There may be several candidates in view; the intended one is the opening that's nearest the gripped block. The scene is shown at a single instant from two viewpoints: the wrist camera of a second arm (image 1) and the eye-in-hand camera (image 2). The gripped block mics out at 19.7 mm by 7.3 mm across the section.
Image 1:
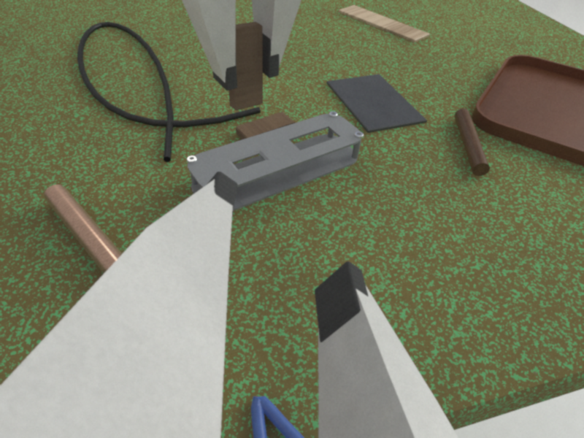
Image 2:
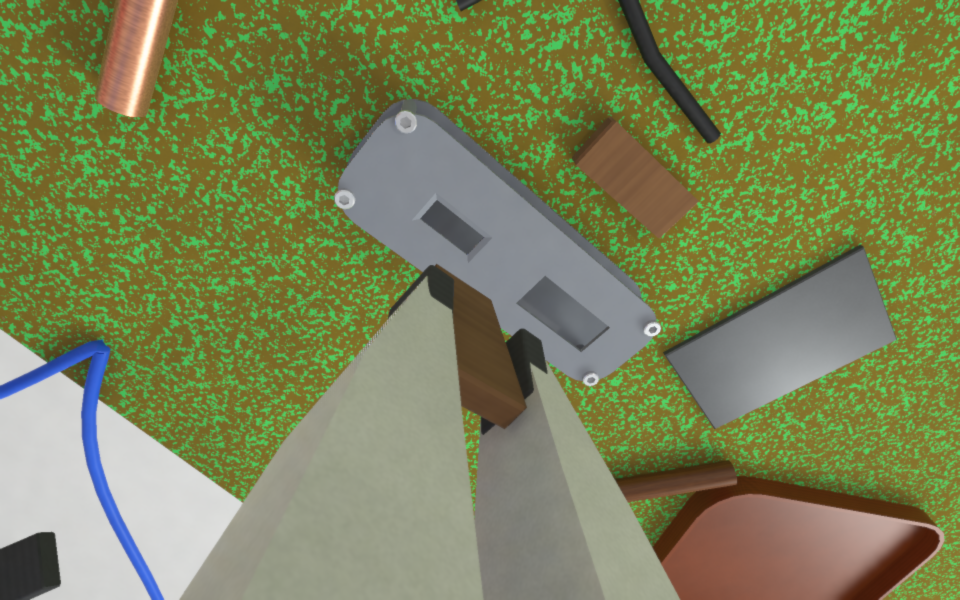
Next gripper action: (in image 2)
Tilt the gripped block's back end 5 degrees left, pivoting on its tip. Then push it straight in.
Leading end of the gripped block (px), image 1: [246, 105]
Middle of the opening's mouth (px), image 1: [248, 160]
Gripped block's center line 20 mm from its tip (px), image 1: [245, 74]
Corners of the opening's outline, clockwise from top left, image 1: [231, 161], [259, 152], [265, 159], [238, 168]
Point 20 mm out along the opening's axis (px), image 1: [247, 136]
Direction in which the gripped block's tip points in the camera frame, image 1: [-0.04, 0.76, 0.65]
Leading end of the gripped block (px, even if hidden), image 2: [456, 290]
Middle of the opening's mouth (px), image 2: [452, 229]
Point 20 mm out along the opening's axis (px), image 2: [453, 255]
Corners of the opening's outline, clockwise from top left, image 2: [436, 200], [484, 238], [467, 256], [419, 220]
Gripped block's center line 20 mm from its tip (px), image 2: [465, 328]
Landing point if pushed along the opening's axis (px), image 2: [453, 227]
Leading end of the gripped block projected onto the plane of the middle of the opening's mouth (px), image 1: [248, 159]
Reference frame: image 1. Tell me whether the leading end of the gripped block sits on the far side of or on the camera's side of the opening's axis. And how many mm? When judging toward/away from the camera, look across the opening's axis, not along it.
1 mm to the far side
